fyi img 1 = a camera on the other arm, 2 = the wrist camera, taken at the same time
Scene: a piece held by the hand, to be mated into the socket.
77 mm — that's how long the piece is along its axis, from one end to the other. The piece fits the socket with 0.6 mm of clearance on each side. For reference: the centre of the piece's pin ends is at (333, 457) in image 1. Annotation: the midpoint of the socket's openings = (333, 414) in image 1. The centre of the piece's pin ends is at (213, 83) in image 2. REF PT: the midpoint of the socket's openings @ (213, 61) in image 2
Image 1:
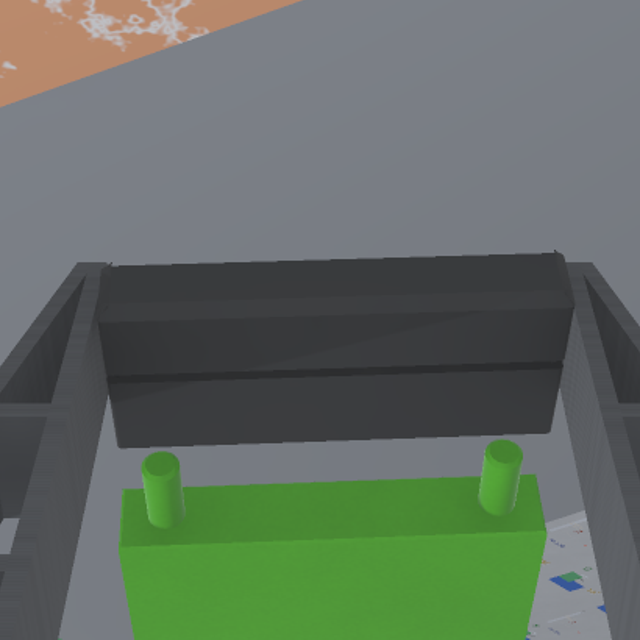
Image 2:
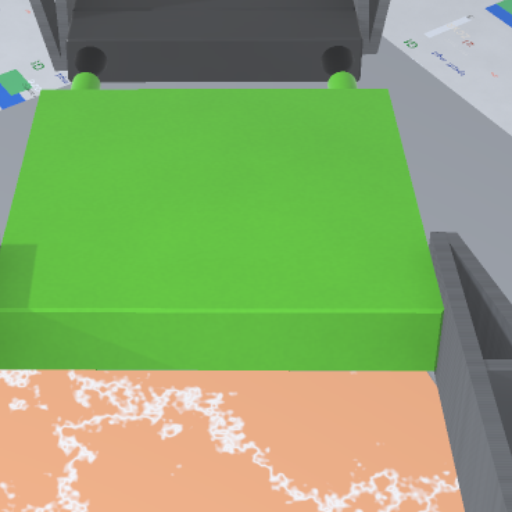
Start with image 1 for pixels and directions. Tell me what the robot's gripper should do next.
It's lined up and straight, so slide it straight in.
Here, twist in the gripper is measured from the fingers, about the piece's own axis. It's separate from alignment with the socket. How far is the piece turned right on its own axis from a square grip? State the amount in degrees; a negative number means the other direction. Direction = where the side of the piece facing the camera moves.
0
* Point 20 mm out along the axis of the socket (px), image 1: (332, 502)
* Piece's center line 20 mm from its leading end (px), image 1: (331, 539)
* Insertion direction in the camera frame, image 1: [0.01, -0.70, -0.71]
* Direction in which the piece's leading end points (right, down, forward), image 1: [0.01, -0.70, -0.71]
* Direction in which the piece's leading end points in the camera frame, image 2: [0.02, -0.55, 0.83]
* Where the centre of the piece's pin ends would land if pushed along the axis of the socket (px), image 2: (213, 61)
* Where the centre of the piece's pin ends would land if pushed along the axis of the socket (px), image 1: (333, 414)
